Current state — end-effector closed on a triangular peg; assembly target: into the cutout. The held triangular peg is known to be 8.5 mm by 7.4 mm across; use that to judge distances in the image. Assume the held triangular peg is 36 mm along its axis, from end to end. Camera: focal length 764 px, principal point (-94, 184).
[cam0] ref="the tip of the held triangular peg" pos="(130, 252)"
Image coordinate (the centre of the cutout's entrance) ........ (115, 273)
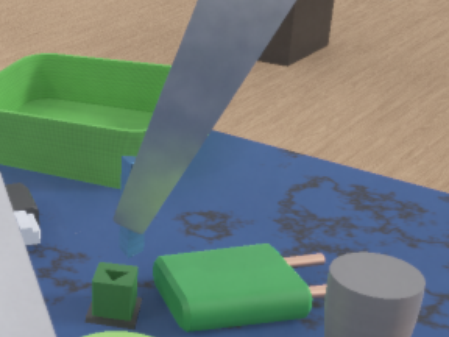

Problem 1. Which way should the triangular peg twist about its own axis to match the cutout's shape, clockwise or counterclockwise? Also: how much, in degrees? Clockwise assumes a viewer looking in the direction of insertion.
Can't tell exactly from this view: probably between 16° clockwise and 14° counterclockwise. A closer look or another angle would help.

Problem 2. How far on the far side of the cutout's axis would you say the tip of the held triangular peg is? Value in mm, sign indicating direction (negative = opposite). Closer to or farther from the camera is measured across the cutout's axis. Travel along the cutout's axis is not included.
-2

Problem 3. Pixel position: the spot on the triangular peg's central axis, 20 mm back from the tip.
(131, 201)

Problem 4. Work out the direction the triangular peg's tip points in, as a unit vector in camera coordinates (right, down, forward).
[0.08, 0.93, 0.37]

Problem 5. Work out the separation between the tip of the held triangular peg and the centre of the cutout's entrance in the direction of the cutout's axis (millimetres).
10

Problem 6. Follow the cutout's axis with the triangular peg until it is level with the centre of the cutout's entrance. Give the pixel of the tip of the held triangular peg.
(129, 276)
